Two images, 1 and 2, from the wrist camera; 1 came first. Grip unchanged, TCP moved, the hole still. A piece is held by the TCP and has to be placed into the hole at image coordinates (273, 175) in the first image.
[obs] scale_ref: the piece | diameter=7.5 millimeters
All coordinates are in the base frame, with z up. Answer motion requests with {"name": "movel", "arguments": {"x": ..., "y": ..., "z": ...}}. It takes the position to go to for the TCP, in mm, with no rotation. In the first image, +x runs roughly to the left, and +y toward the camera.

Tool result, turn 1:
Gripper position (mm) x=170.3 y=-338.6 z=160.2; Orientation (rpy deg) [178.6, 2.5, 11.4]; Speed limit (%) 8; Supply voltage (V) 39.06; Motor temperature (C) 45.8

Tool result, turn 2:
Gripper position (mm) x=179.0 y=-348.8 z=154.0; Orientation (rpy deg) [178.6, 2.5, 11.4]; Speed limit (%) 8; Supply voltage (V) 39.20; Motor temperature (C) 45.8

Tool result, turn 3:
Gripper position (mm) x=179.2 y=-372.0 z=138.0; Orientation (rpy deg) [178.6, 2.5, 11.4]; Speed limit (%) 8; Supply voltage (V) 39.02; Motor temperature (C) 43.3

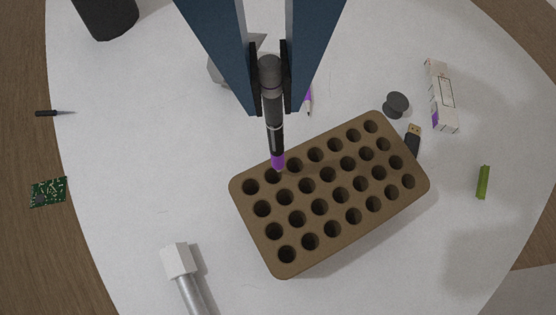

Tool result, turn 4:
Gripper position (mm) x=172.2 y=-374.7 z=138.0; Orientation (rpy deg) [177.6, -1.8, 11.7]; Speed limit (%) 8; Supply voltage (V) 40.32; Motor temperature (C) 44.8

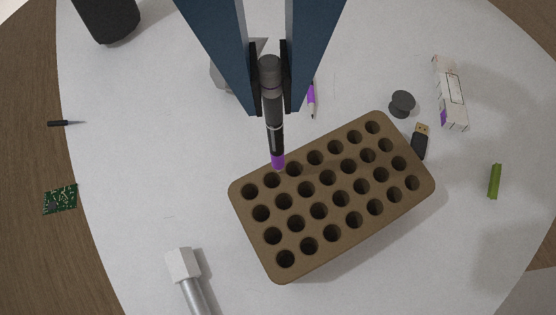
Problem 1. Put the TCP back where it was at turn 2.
{"name": "movel", "arguments": {"x": 179.0, "y": -348.8, "z": 154.0}}
